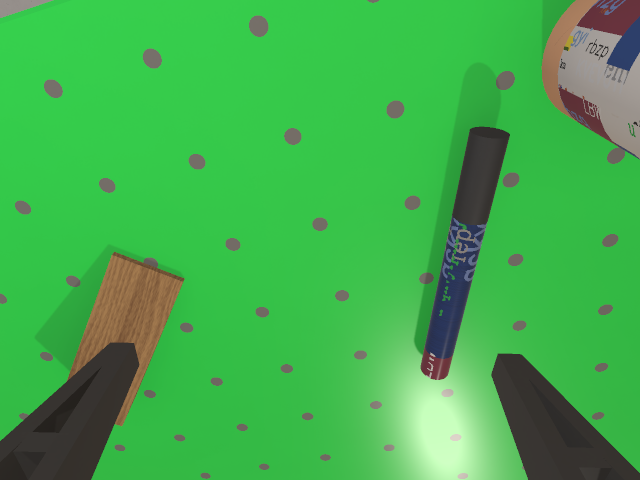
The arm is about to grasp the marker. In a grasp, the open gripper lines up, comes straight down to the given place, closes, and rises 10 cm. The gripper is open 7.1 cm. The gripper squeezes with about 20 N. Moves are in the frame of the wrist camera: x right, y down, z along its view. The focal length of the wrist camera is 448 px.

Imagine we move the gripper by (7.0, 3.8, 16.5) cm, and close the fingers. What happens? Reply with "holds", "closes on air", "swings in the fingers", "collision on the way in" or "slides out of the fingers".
holds

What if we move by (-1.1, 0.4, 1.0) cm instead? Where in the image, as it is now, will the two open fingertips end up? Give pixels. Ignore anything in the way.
(105, 362) and (426, 371)

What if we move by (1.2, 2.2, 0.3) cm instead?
(202, 458) and (548, 468)

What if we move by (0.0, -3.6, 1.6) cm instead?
(165, 181) and (467, 190)

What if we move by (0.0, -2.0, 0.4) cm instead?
(144, 252) and (487, 262)
